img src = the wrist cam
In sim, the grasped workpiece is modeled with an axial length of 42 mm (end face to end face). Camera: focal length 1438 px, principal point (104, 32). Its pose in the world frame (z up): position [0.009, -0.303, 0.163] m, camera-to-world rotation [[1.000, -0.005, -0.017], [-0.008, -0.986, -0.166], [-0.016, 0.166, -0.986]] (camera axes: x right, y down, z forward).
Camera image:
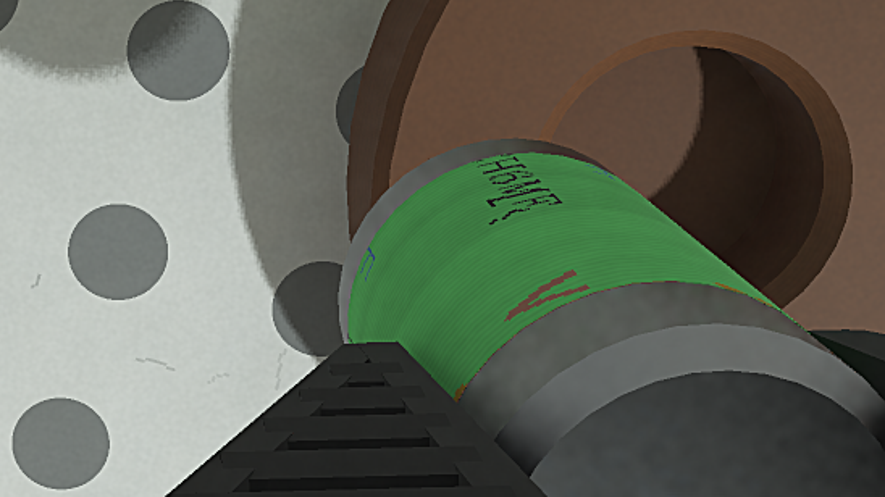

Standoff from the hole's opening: 23.6 mm
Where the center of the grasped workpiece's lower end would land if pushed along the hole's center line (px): (438, 209)
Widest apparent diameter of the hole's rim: 291 px
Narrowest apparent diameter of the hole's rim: 268 px
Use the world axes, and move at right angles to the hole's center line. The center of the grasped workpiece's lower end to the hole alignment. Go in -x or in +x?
+x
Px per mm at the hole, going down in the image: 9.3
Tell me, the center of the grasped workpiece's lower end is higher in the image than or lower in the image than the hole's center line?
Lower
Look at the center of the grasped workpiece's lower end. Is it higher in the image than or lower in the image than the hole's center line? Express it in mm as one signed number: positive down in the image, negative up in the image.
2.4
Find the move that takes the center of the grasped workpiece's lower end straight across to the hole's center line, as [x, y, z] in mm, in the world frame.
[25.9, 2.2, 0.0]
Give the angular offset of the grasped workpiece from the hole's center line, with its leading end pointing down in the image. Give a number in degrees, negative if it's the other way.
-2.6
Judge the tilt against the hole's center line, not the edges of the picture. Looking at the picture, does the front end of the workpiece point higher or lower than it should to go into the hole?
higher
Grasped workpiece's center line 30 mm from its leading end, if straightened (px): (606, 438)
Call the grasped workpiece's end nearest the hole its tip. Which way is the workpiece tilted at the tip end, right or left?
Left
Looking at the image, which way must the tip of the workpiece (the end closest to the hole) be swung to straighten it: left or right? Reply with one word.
right
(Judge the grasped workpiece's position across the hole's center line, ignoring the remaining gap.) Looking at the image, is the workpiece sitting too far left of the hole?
Yes
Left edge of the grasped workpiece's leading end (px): (357, 288)
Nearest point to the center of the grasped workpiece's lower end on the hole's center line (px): (793, 263)
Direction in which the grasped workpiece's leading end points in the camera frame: [-0.03, -0.21, 0.98]
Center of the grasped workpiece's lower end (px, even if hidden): (495, 287)
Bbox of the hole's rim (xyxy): [546, 49, 832, 324]
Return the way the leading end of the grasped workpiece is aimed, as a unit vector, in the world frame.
[-0.04, 0.04, -1.00]
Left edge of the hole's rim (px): (546, 188)
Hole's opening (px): (689, 189)
